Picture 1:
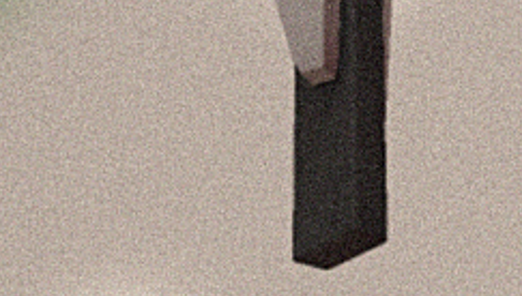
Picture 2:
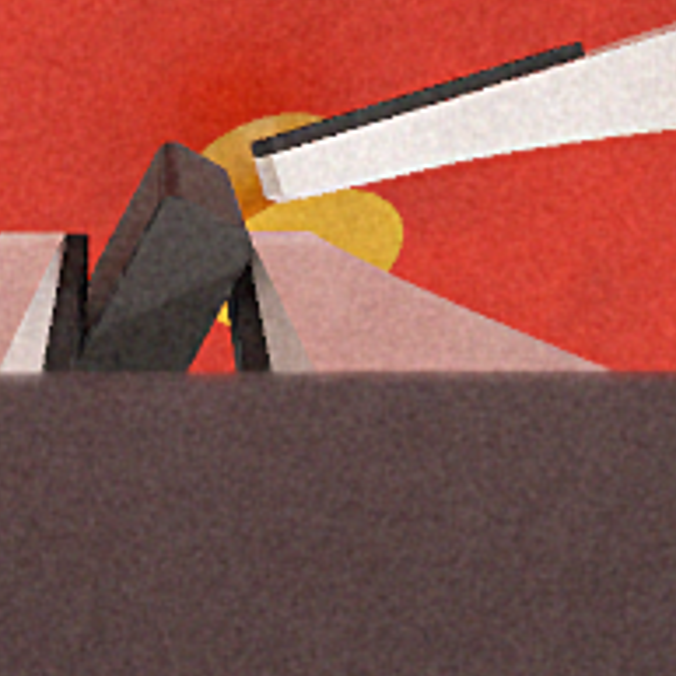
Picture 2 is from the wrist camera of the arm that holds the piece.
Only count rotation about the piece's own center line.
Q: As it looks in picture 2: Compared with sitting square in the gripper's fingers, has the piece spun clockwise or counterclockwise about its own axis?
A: clockwise
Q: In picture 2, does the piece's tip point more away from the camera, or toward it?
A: away
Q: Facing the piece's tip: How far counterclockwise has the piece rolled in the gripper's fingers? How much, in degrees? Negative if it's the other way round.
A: 29
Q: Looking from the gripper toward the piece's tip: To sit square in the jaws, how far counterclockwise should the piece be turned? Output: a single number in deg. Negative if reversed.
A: 29
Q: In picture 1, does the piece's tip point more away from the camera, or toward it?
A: toward
